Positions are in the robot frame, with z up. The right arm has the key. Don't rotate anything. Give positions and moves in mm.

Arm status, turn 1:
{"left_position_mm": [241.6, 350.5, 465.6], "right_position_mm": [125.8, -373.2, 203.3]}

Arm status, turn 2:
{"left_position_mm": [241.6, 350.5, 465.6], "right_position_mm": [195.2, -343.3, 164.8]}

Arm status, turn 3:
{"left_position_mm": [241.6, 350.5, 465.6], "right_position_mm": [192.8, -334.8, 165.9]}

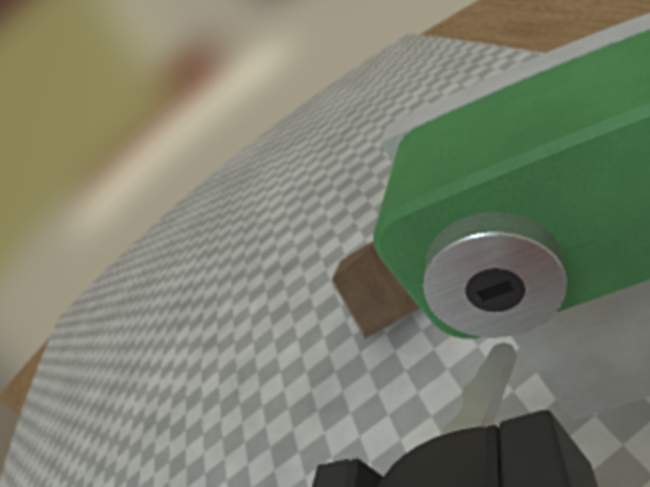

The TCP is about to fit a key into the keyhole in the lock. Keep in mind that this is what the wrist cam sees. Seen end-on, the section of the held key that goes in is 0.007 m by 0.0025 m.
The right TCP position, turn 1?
[125.8, -373.2, 203.3]
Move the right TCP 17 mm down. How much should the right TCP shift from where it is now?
[0.0, 0.0, -17.0]
